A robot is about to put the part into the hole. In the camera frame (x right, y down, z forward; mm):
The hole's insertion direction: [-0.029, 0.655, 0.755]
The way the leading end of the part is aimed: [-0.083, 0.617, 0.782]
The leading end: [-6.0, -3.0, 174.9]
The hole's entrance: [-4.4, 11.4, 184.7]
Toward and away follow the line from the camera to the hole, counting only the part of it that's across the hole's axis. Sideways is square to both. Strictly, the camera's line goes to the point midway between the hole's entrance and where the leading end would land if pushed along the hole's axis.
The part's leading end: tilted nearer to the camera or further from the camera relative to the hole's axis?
Further
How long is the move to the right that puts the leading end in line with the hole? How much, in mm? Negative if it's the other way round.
2.1
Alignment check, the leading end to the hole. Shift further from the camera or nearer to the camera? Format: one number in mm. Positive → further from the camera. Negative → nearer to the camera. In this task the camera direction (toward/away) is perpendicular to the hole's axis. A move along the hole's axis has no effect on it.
-4.4
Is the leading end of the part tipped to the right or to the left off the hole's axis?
Left
